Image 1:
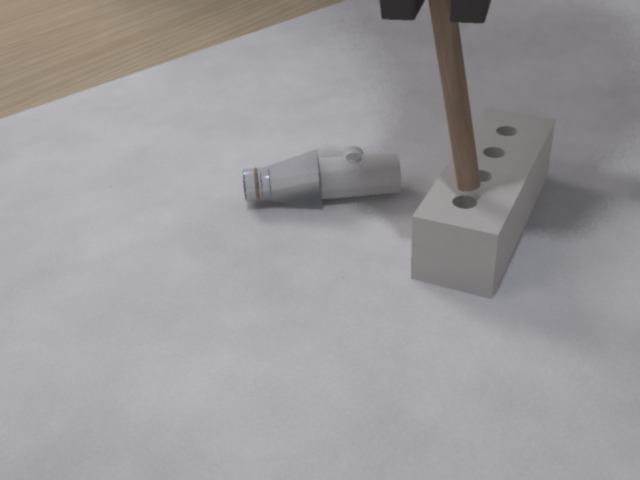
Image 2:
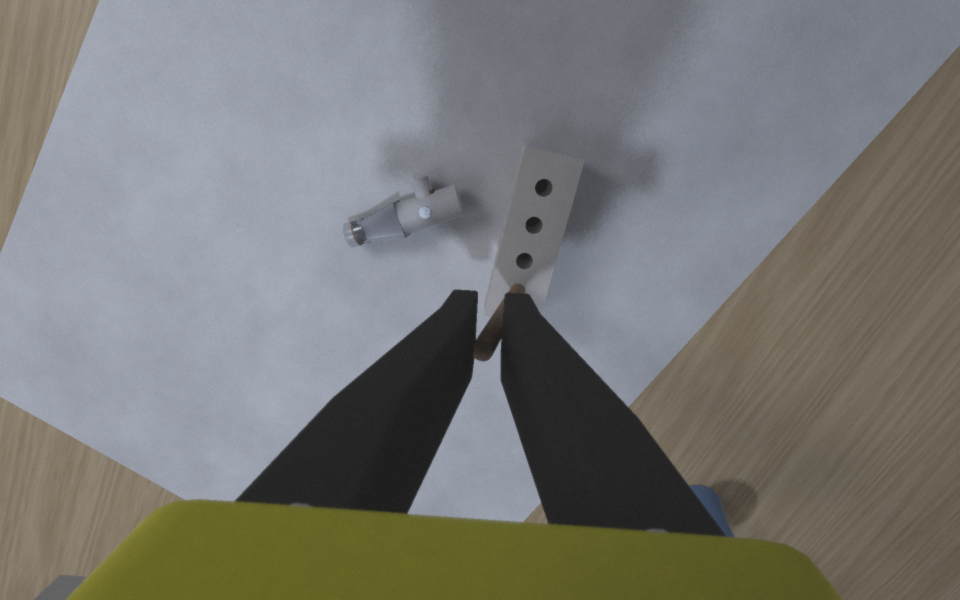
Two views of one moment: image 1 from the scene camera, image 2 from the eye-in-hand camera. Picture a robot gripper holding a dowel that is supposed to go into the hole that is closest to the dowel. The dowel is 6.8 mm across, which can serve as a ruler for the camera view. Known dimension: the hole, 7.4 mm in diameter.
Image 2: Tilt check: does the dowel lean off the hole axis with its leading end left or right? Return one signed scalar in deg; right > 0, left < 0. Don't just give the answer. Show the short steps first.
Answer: Leading end at (517, 291)
50 mm back along its center line: (495, 328)
If it were straight, that would be at (522, 331)
The difference has a component of 27.0 px left
At about 2.92 px/mm, that's 27.0 / 2.92 = 9.2 mm
Its tail end leans asin(9.2 / 50) = 11° that way, so its leading end points right
So: 11
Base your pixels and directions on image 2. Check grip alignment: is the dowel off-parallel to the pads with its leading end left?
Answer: No
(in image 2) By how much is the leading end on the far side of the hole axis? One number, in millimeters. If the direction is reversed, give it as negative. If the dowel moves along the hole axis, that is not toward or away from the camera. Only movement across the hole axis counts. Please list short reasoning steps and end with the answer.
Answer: Image 2: leading end at (517, 291), hole at (515, 295)
Image 1: leading end at (469, 185), hole at (464, 202)
Let g be the gap along the axis, d the offset away from image 2's camera, and s the offset to the right in image 2
s ≈ 1.2 mm
In image 2 it looks -1.8 mm out along the axis: 0.29 g + 0.96 d - 0.01 s = -1.8
In image 1 it looks 4.9 mm out along the axis: 0.84 g - 0.54 d + 0.05 s = 4.9
Solving: g = 3.8 mm, d = -3.0 mm
So: -3.0
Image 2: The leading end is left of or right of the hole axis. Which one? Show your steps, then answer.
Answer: Leading end at (517, 291), hole at (515, 295)
Gap along the axis ≈ 3.9 mm
Pushed straight in, it lands at (517, 288)
Its miss has a component of 2.7 px right
Scale that way ≈ 2.23 px/mm
Offset = 2.7 / 2.23 = 1.2 mm
So: Right
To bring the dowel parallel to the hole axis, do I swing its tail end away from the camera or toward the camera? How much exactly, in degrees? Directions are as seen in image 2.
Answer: Away, 2 degrees
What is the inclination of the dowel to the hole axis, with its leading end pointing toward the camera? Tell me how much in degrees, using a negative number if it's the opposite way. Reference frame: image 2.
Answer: -2
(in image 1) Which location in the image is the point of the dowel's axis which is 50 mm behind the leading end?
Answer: (444, 21)
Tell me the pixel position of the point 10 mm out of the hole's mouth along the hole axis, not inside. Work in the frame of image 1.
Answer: (466, 172)
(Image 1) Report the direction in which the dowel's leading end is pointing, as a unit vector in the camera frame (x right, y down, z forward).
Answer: [0.24, 0.82, 0.52]
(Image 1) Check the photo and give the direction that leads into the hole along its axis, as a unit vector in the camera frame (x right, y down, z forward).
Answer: [0.06, 0.81, 0.58]
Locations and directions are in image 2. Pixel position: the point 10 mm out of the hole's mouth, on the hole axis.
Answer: (516, 301)
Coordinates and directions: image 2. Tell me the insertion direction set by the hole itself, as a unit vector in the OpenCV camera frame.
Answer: [0.04, -0.29, 0.96]
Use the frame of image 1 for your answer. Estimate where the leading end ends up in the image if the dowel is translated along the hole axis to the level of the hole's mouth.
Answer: (468, 196)
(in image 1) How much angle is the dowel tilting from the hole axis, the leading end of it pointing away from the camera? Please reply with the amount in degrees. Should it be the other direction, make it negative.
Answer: -1
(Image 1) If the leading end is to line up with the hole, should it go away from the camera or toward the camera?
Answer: Toward
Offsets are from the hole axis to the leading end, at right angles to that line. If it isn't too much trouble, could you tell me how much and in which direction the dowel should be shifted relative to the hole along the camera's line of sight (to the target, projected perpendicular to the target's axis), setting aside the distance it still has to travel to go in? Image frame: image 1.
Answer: 3.1 mm toward the camera
